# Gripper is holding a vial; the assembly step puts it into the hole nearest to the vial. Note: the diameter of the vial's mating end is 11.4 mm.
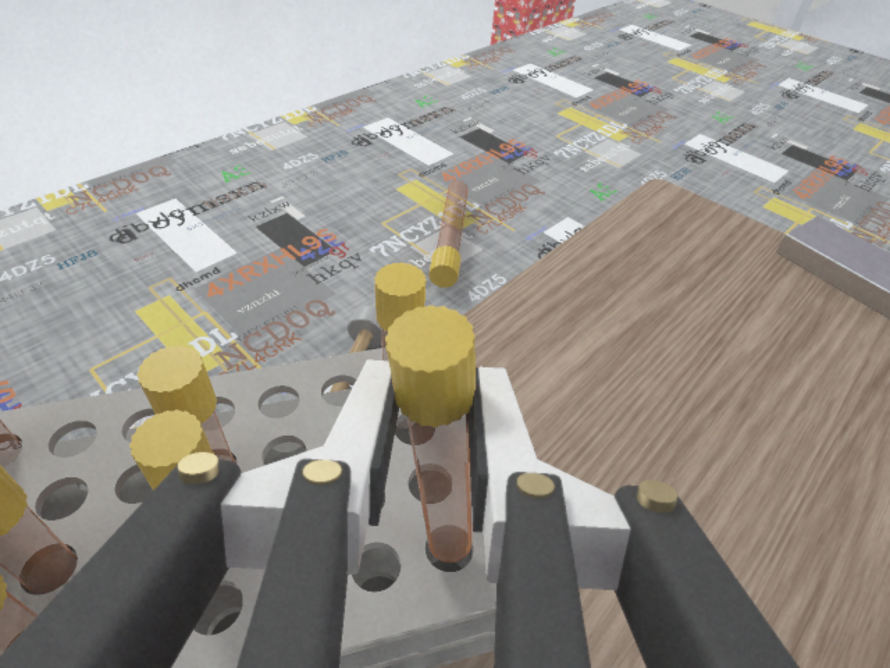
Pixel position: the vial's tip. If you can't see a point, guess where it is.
[450, 542]
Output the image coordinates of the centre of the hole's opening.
[449, 547]
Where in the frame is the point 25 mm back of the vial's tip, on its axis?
[445, 496]
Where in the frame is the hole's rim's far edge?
[452, 525]
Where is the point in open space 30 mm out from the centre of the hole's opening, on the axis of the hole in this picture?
[457, 490]
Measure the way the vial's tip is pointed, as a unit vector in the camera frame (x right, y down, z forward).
[0.05, 0.68, 0.74]
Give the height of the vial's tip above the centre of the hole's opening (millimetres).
5
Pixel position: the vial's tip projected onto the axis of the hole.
[450, 540]
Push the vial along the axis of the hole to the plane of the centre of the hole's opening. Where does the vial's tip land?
[449, 549]
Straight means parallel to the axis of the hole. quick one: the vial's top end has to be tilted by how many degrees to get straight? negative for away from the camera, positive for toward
-2°
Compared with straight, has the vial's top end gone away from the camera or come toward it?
Toward
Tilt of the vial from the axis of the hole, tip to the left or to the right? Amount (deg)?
6 degrees right
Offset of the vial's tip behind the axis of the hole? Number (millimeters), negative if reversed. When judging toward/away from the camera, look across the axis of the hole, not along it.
0
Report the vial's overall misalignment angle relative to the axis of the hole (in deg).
6
